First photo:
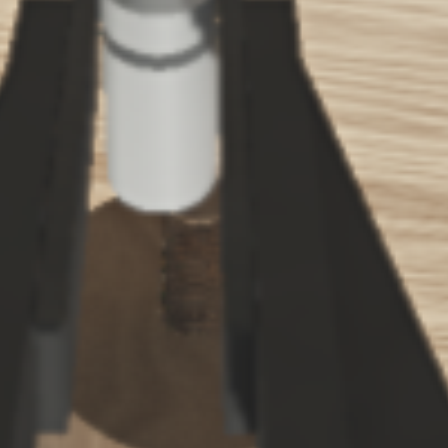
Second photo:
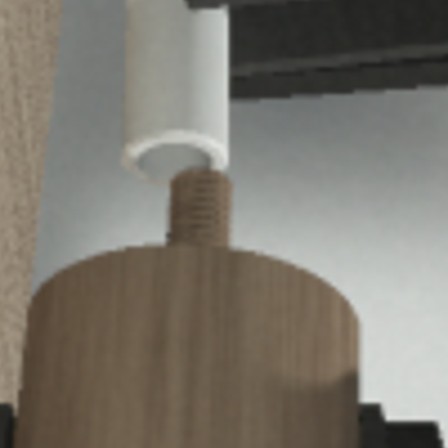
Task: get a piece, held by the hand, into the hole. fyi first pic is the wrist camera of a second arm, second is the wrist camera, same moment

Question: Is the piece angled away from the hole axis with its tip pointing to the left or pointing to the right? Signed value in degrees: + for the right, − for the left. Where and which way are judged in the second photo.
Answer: 2
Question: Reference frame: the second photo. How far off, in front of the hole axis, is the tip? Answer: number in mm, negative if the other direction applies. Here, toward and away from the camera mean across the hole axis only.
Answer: -3.2
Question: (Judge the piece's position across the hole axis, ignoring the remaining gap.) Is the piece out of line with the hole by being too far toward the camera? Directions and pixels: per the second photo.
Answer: No
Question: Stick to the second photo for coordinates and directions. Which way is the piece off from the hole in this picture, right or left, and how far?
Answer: Right, 2.5 mm
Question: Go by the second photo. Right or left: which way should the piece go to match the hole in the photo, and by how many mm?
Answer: Left, 2.5 mm
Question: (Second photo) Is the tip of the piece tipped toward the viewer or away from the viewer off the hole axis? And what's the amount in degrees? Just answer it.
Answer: 3° away
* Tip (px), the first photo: (198, 194)
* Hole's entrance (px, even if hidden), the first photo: (162, 171)
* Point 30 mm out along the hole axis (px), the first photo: (166, 397)
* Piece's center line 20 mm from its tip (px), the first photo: (187, 342)
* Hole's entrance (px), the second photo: (175, 162)
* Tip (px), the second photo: (201, 183)
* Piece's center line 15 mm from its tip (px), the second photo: (193, 326)
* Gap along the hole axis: 0.3 mm
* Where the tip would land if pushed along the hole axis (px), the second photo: (201, 180)
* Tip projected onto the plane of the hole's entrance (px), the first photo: (198, 192)
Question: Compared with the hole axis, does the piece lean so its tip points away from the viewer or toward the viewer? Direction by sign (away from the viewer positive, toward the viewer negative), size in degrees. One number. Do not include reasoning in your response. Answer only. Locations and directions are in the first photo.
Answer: -2
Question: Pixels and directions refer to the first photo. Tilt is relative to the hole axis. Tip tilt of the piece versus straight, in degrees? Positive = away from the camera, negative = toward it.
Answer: -2°
